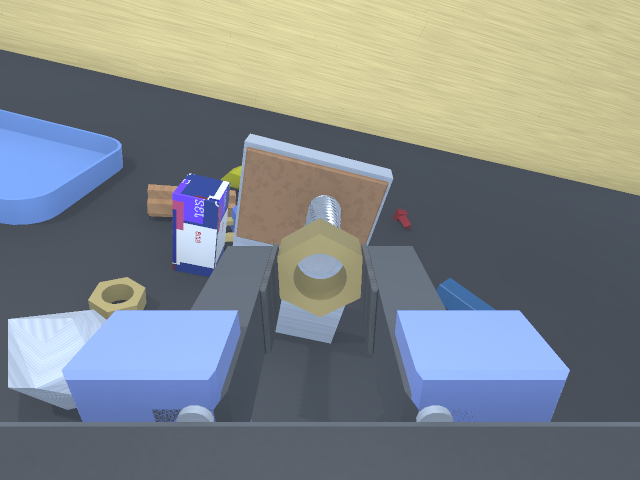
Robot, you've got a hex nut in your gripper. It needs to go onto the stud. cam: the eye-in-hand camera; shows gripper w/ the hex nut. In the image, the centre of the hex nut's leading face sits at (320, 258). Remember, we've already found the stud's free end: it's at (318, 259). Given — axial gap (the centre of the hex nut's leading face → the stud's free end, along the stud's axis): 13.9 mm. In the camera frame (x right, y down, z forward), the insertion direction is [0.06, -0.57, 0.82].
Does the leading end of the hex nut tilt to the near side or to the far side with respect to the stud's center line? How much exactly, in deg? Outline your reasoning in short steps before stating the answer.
If it were straight, the hex nut would be seen about 36° from end-on
It's seen about 26° from end-on
Its rear end leans 36 - 26 = 10° to the near side, so its leading end points to the far side
So: 10° to the far side
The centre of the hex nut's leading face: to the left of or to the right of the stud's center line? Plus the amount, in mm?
0.6 mm right
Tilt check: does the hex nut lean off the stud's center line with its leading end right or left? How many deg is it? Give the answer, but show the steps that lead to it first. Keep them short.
Leading end at (320, 258)
10 mm back along its center line: (320, 272)
If it were straight, that would be at (318, 276)
The difference has a component of 1.4 px right
At about 3.13 px/mm, that's 1.4 / 3.13 = 0.4 mm
Its rear end leans asin(0.4 / 10) = 2° that way, so its leading end points left
So: 2° left
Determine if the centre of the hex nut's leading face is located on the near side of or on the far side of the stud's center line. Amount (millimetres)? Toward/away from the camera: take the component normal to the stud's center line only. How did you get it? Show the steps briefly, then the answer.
Leading end at (320, 258), stud at (318, 259)
Gap along the axis ≈ 13.9 mm
Pushed straight on, it lands at (322, 236)
Its miss has a component of 23.3 px to the near side
Scale that way ≈ 2.14 px/mm
Offset = 23.3 / 2.14 = 10.9 mm
So: 10.9 mm to the near side
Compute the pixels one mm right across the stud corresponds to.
2.5
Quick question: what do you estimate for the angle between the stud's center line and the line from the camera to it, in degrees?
37
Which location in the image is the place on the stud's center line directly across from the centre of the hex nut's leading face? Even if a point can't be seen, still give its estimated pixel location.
(315, 282)
